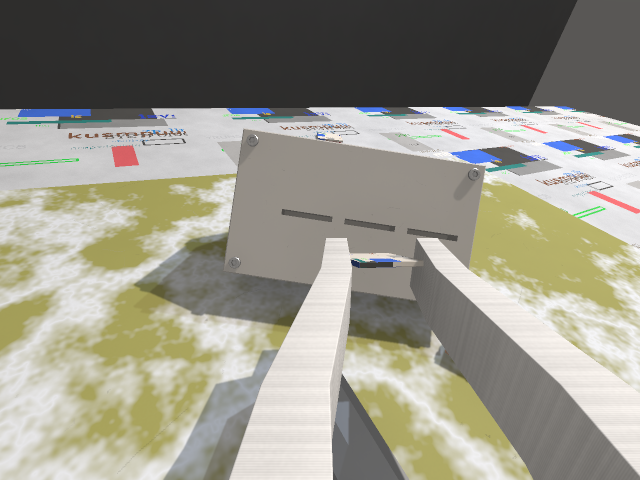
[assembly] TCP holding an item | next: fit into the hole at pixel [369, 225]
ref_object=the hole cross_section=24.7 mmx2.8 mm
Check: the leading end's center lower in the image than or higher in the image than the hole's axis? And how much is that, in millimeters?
lower, 13.8 mm

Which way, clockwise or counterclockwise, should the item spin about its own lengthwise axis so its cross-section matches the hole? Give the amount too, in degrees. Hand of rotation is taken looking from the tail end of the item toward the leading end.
clockwise, 8.7°

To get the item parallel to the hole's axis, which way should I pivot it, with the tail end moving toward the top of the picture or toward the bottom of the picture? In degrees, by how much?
up, 1.1°

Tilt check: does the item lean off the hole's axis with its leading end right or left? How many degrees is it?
left, 11.4°

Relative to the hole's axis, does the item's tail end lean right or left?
right

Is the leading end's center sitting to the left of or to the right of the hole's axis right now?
left

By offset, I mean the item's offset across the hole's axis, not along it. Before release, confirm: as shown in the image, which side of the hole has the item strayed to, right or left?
Left
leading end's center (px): x=362, y=255
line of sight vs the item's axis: 19.5°

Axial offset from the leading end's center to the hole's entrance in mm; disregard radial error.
Hard to tell from nearly end-on: probably 3 to 20 mm. A side view would help.
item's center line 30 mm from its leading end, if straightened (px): x=373, y=262
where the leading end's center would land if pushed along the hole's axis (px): x=358, y=253
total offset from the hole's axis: 14.8 mm
